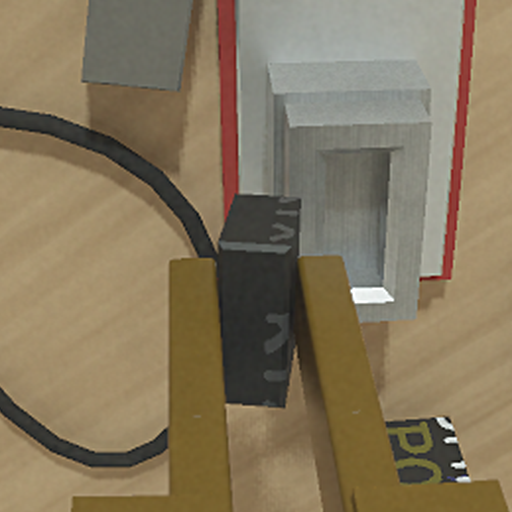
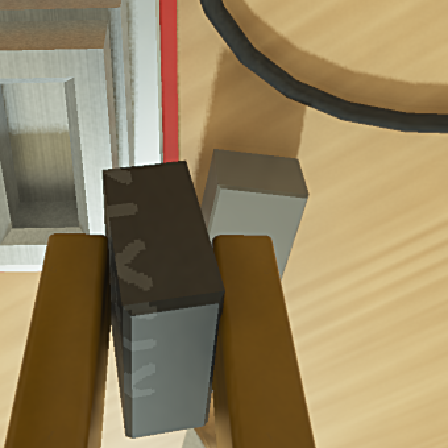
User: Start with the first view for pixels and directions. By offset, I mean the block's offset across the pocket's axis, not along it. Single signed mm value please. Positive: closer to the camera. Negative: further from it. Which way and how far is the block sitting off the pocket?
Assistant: 4.3
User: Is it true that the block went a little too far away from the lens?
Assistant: No
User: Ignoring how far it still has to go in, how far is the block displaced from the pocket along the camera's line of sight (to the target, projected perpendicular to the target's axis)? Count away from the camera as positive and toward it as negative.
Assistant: -4.3 mm
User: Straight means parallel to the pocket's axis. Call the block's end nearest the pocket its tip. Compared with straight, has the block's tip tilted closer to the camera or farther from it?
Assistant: Farther from the camera.
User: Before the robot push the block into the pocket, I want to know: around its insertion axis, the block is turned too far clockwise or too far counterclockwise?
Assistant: Too far clockwise
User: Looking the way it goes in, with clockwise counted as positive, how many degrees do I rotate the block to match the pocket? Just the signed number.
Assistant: -2
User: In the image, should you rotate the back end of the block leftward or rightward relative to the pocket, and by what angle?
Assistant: Rightward, 8°
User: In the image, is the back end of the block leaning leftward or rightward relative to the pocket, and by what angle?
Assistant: Leftward, 8°
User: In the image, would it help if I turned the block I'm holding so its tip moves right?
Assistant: No
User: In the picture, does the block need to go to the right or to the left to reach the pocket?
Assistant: It needs to go to the right.
